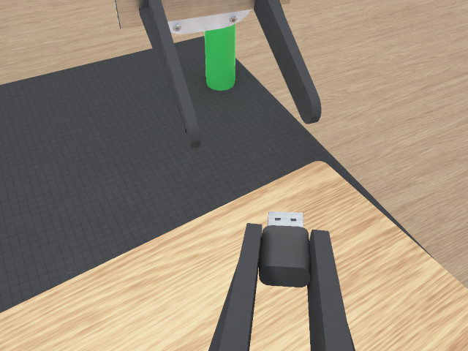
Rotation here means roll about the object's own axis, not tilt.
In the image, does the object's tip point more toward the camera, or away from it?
Away

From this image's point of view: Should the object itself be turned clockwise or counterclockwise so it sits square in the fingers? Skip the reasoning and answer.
Clockwise

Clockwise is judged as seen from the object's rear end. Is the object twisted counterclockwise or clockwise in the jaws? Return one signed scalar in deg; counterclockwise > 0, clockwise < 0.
3
